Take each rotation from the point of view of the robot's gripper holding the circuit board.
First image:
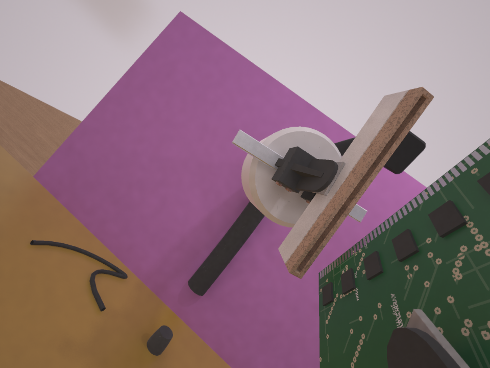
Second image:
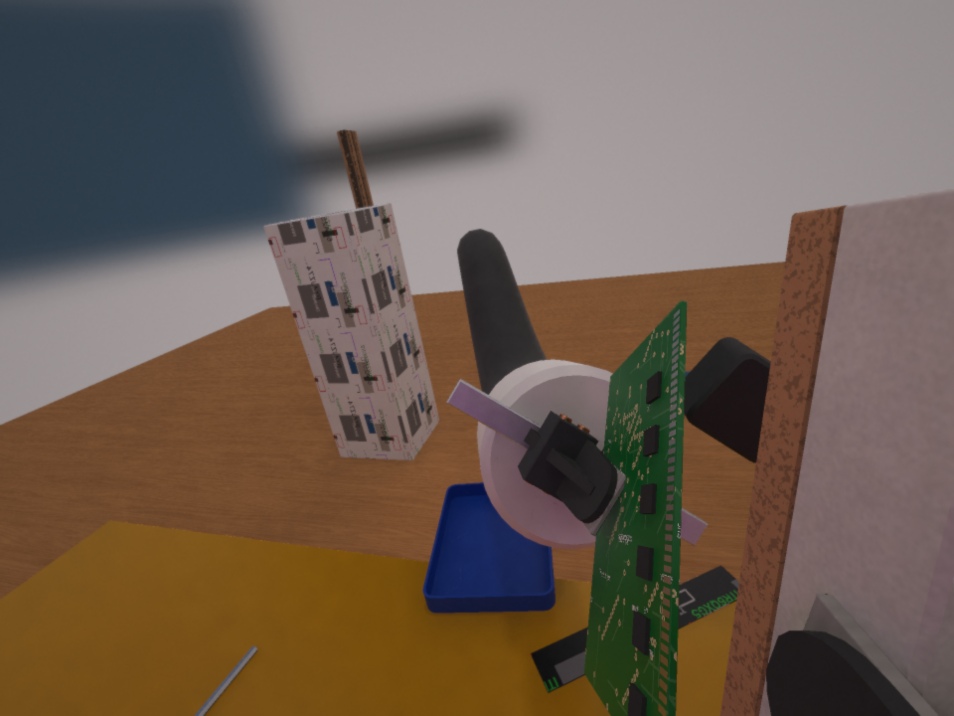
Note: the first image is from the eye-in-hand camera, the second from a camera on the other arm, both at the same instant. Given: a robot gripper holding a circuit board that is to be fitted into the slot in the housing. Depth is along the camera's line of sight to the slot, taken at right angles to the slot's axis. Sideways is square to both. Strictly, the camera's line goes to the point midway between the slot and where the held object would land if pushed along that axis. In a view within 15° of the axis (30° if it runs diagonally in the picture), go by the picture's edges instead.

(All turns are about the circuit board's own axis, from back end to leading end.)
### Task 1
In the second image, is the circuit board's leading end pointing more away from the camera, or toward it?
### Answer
toward
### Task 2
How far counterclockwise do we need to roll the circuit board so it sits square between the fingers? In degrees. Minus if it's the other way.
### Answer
17.4
